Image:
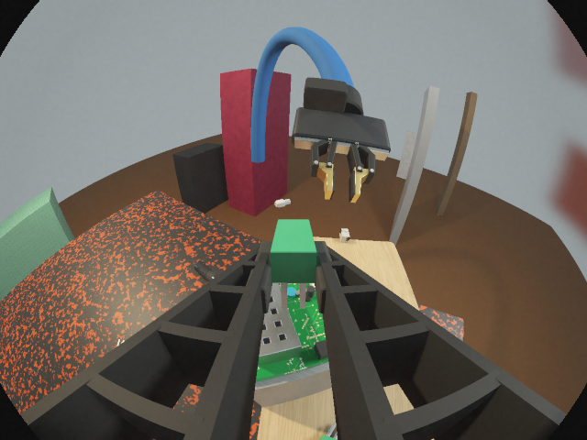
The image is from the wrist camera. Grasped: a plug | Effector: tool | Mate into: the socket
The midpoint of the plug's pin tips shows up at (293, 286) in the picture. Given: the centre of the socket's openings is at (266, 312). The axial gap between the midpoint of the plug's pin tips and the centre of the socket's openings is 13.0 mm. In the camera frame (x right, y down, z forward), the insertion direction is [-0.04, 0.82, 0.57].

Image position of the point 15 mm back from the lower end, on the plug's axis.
(293, 261)
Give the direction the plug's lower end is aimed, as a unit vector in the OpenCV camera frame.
[0.00, 0.96, 0.29]
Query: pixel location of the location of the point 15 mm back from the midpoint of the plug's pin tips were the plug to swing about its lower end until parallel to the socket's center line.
(294, 267)
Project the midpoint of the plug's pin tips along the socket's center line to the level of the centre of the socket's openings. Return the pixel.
(292, 300)
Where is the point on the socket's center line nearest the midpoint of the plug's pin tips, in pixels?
(265, 299)
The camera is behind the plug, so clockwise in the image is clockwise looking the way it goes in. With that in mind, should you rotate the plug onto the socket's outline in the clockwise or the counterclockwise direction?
Rotate it in the counterclockwise direction.
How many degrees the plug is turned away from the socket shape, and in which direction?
18.3° clockwise
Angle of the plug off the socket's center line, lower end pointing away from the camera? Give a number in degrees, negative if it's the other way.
-17.9
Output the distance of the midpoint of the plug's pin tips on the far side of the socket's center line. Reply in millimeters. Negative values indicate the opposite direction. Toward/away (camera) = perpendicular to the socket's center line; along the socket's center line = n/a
+7.9
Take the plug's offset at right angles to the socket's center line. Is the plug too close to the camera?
No.
